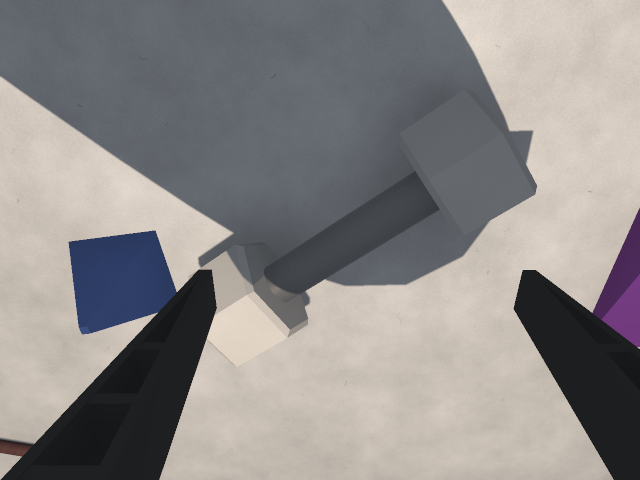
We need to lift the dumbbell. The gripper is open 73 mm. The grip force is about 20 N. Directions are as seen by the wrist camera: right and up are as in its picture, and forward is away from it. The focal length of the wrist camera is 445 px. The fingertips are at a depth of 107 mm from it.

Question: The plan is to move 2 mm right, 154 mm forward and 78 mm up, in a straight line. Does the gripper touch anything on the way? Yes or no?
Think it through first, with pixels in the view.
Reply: Path of the gripper's tip: (365, 289) to (341, 127)
Height above the table: 158 mm to -15 mm
After 100 mm, a finger hits the dumbbell at (433, 177).
Answer: Yes

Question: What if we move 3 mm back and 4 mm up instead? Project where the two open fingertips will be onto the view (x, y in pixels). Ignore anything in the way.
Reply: (211, 271) and (523, 272)

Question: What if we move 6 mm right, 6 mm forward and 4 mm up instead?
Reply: (242, 271) and (531, 272)
